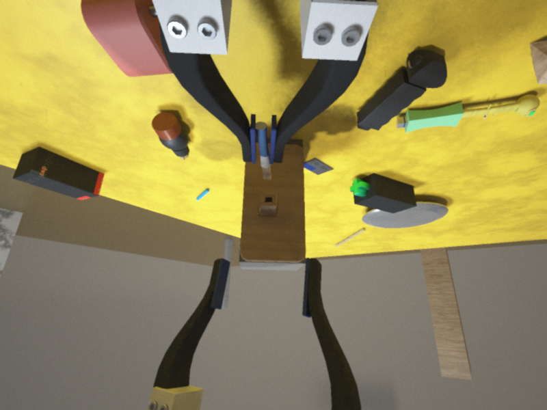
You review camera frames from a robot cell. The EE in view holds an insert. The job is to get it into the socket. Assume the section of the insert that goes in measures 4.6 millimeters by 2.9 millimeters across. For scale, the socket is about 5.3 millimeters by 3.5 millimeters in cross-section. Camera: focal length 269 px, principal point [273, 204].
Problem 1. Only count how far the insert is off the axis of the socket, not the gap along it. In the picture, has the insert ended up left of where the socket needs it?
Yes
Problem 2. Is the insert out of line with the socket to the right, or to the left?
left
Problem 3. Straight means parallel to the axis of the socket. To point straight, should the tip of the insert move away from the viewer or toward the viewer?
away
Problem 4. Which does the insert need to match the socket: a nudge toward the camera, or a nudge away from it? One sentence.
It needs a nudge toward the camera.
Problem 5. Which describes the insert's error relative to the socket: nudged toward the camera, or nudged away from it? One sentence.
It's nudged away from the camera.
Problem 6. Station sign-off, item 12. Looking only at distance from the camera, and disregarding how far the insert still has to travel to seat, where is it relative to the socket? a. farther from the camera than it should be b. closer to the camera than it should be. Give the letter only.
a
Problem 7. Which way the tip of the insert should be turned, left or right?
It should be turned to the left.
